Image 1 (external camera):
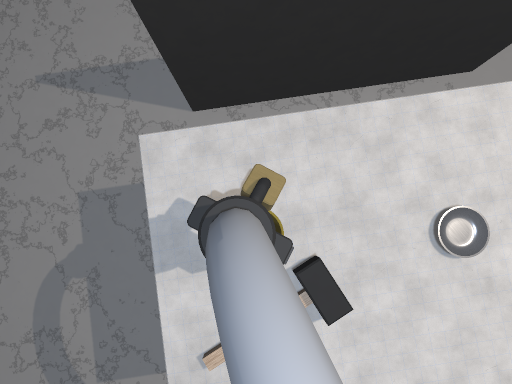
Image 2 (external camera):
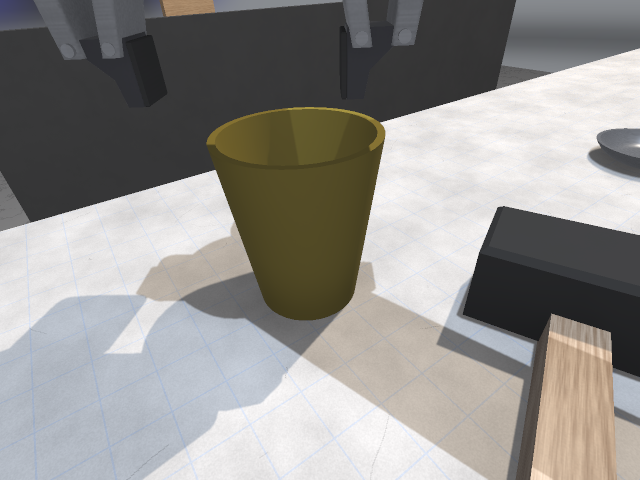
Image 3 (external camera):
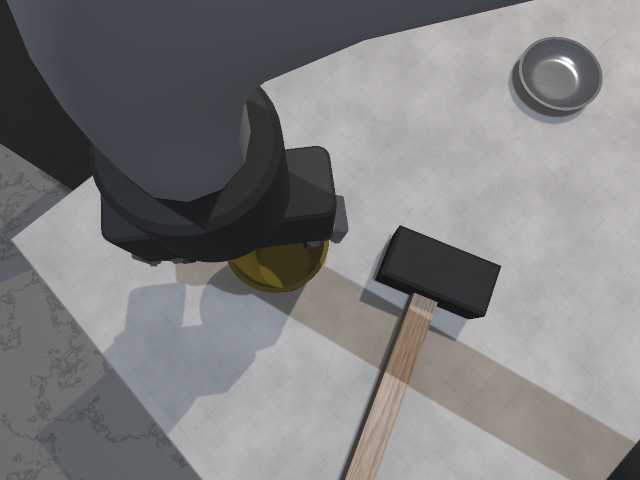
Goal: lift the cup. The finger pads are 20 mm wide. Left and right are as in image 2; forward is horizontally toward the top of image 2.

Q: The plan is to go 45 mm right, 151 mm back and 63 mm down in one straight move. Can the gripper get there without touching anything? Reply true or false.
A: true
